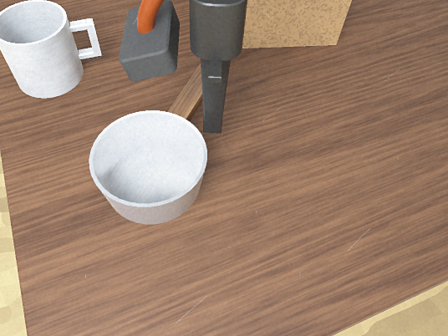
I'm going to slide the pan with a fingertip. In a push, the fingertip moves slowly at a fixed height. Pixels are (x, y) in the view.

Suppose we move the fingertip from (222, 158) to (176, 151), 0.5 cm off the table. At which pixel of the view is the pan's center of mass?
(155, 165)

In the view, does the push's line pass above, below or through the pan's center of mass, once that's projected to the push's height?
Above it

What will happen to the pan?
It slides, and turns counterclockwise by about 20° (seen from above).
